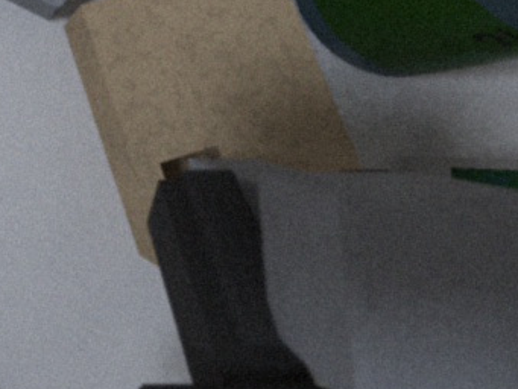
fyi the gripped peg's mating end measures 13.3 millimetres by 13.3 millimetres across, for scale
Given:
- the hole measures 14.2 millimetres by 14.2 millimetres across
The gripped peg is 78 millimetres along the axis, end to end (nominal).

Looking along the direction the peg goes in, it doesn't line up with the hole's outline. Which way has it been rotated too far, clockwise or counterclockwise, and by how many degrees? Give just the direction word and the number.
clockwise 16

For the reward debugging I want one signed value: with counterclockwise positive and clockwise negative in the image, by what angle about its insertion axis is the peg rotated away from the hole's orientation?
-16°

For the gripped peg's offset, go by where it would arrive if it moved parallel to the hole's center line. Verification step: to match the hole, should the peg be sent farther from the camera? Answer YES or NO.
NO

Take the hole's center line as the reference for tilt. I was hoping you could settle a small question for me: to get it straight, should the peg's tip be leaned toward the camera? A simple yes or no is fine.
Yes

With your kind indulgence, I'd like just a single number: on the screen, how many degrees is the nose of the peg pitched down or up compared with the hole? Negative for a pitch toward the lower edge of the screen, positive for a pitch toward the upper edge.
+5°
